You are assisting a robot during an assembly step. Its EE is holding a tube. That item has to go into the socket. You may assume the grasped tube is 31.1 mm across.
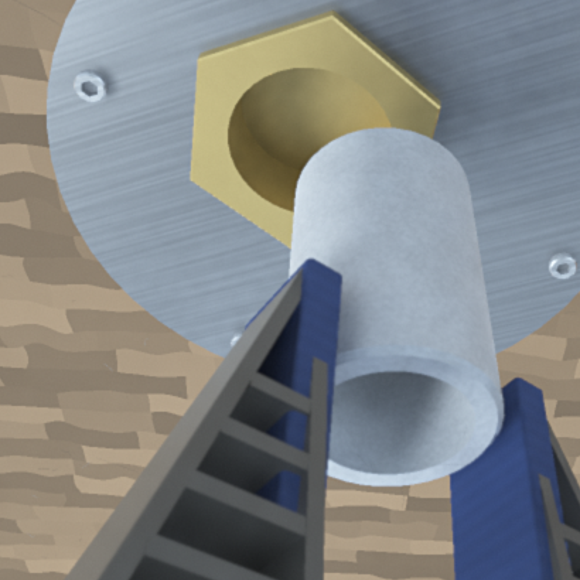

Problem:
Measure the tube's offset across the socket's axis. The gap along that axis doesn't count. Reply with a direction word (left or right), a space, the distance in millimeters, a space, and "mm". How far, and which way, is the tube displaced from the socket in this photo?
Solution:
right 14.4 mm
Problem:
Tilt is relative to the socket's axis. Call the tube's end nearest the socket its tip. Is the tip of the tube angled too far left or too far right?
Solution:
Too far left
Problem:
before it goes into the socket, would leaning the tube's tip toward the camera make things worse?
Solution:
yes
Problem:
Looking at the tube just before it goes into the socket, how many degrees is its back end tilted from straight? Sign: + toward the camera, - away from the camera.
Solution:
-4.3°
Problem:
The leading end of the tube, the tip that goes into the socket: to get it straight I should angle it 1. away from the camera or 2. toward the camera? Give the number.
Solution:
1
